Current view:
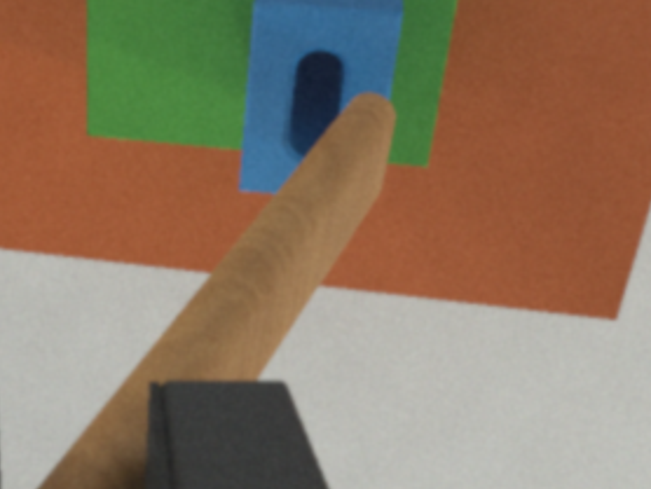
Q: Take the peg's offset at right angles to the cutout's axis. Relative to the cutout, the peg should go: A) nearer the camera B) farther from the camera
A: A
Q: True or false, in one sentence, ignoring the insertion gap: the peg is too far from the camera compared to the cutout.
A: True, it is too far from the camera.
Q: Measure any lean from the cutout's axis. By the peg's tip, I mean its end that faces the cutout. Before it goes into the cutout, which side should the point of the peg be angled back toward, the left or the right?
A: It should be angled back toward the left.
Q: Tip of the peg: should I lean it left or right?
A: Left.
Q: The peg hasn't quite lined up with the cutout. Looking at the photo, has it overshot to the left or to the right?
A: It has overshot to the right.
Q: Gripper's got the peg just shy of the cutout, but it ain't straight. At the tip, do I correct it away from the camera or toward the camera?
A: Toward
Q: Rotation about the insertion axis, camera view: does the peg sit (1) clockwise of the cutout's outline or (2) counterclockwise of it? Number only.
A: 1
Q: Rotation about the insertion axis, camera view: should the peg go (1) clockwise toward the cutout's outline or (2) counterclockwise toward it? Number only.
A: 2
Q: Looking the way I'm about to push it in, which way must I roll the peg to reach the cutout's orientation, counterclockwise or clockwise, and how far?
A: Counterclockwise, 2°.
